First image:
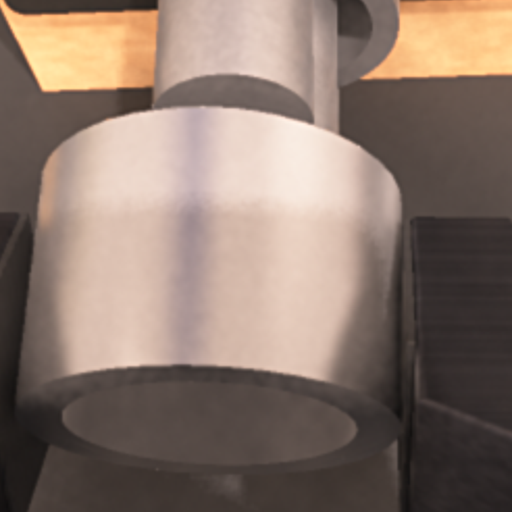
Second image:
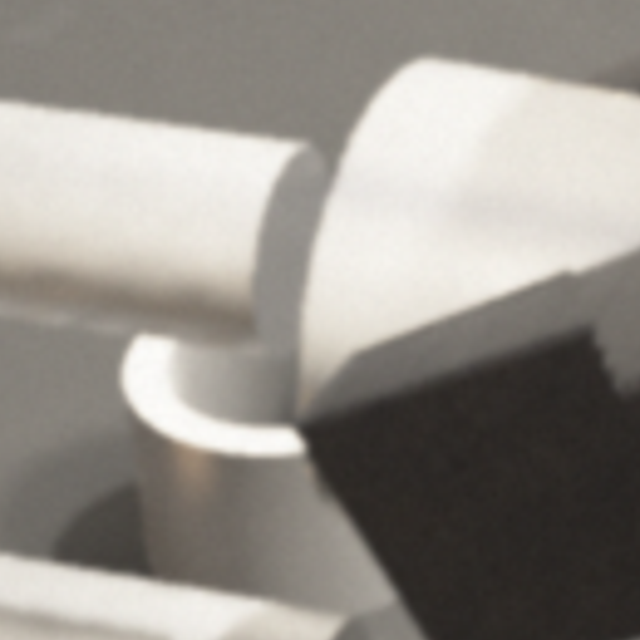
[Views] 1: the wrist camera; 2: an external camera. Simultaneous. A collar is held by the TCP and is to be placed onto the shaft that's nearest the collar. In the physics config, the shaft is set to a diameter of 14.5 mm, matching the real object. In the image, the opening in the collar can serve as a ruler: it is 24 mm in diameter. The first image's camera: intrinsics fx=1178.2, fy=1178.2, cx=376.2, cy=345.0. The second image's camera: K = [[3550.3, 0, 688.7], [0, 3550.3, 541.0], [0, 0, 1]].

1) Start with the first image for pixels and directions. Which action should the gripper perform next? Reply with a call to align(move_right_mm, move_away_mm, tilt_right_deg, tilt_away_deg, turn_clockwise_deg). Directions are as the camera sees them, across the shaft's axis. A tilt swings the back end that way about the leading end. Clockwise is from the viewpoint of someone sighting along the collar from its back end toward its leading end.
align(0.6, -1.6, 1, -2, 0)
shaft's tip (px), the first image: (233, 121)
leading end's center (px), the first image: (224, 200)
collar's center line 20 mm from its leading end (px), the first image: (212, 416)
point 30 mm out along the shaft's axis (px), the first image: (224, 441)
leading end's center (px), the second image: (391, 292)
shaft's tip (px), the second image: (294, 253)
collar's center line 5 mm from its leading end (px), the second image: (461, 306)
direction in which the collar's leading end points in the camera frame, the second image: [-0.95, -0.20, 0.26]
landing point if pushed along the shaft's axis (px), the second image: (291, 277)
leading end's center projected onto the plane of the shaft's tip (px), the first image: (226, 130)
